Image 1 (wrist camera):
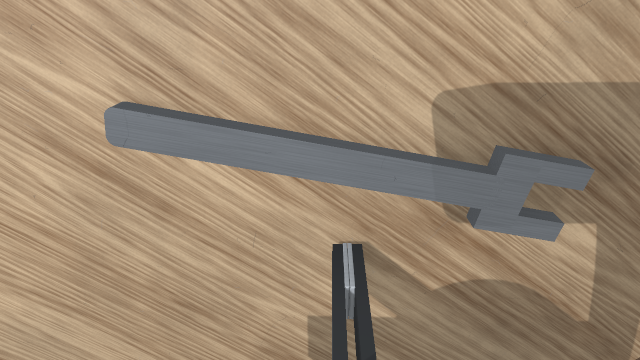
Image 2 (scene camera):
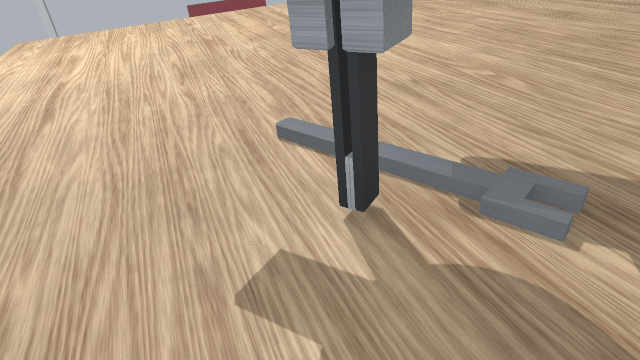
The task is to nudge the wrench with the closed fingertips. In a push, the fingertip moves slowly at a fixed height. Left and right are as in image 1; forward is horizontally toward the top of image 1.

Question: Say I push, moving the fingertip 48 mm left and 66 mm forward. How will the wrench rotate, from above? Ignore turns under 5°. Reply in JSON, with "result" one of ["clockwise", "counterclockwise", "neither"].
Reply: {"result": "clockwise"}
